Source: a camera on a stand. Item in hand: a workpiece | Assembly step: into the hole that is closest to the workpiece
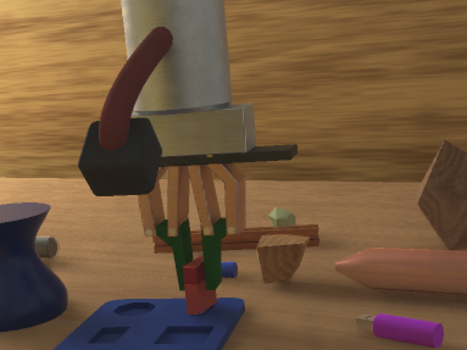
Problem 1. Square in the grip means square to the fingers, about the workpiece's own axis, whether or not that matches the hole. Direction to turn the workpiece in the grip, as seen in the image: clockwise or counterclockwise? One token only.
counterclockwise
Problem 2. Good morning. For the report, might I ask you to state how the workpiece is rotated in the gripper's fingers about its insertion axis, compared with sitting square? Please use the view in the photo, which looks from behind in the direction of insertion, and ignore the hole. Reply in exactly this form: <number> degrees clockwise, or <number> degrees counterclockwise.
11 degrees clockwise
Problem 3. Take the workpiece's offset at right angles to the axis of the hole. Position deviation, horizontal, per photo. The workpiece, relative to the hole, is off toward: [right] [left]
Left
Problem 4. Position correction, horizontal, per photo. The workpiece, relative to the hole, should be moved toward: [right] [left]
Right
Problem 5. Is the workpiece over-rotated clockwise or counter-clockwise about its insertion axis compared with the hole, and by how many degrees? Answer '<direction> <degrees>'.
clockwise 12
